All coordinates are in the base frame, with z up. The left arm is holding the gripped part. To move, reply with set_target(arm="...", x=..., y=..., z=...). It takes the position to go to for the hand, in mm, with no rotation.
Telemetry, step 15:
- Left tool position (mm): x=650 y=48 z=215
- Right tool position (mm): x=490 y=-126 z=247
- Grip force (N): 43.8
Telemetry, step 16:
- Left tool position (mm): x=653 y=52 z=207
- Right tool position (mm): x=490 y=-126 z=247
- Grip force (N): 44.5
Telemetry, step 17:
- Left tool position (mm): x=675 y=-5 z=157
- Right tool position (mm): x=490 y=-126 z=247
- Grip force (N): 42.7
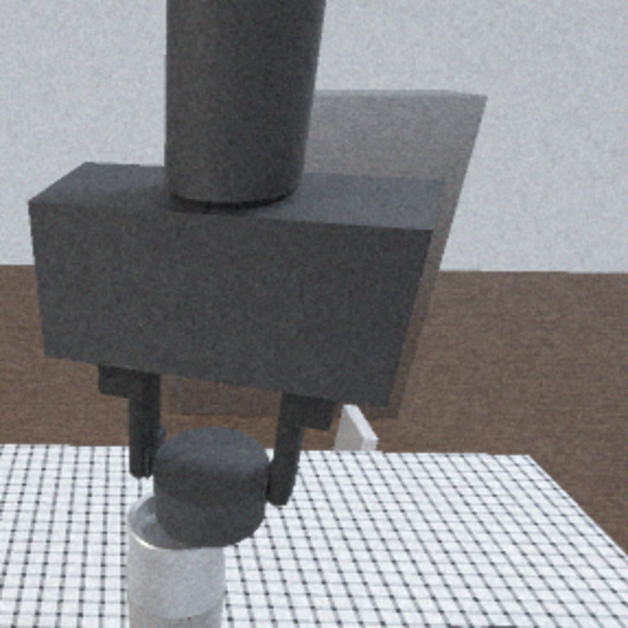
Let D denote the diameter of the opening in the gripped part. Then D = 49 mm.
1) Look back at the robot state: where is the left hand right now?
x=675 y=-5 z=157
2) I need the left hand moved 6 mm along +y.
set_target(arm="left", x=675, y=1, z=157)
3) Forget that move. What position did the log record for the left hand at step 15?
x=650 y=48 z=215
